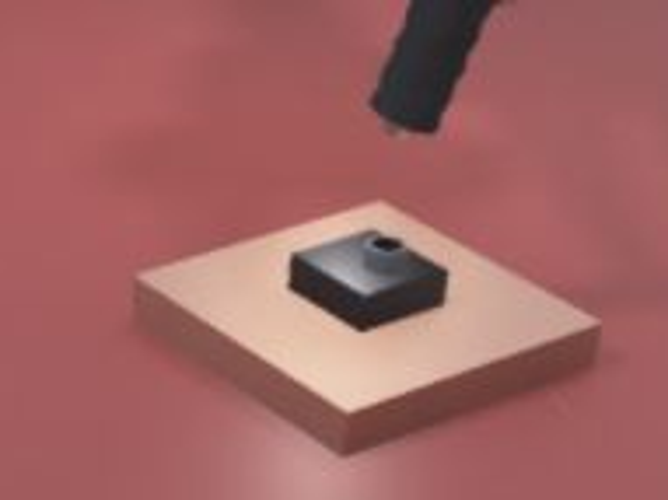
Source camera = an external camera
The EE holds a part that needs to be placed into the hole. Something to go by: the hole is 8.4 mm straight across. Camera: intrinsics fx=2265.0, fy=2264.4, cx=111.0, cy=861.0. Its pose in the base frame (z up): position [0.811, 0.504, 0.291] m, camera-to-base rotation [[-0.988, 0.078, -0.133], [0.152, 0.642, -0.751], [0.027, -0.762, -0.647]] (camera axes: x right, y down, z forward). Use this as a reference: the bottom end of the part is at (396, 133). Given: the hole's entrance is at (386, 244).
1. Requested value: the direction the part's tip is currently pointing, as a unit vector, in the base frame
[0.29, -0.05, -0.96]

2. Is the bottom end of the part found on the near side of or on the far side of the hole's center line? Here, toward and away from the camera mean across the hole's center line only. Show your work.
Tip at (396, 133), hole at (386, 244)
Gap along the axis ≈ 26.8 mm
Pushed straight in, it lands at (385, 230)
Its miss has a component of 13.8 px to the far side
Scale that way ≈ 1.62 px/mm
Offset = 13.8 / 1.62 = 8.5 mm
Final answer: far side

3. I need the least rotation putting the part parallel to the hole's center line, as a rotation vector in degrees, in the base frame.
[3, 17, 0]

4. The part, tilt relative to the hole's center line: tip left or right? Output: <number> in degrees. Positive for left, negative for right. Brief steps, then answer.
Tip at (396, 133)
30 mm back along its center line: (443, 24)
If it were straight, that would be at (408, 17)
The difference has a component of 35.0 px right
At about 3.99 px/mm, that's 35.0 / 3.99 = 8.8 mm
Its upper end leans asin(8.8 / 30) = 17° that way, so its tip points left
Final answer: 17

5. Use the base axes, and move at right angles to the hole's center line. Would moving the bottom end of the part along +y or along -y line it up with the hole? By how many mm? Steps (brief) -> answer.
Move right ≈ 0.9 mm, along [-0.96, 0.29, 0.00]
Move to the far side ≈ -8.5 mm, along [-0.29, -0.96, 0.00]
y: 0.9 × 0.29 + -8.5 × -0.96 = 8.4 mm
Final answer: 8.4 mm +y

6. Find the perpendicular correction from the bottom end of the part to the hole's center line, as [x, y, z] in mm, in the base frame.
[1.6, 8.4, 0.0]
